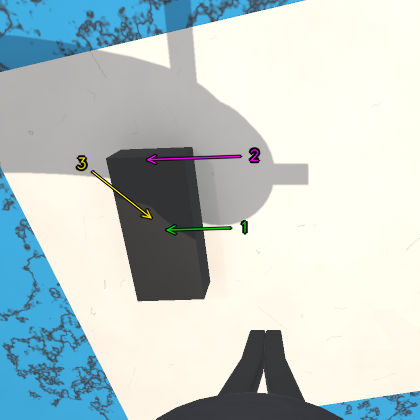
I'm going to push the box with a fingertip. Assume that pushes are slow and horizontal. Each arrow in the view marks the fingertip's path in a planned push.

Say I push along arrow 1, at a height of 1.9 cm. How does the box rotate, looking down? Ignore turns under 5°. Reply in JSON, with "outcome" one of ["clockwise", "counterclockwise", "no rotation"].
{"outcome": "no rotation"}
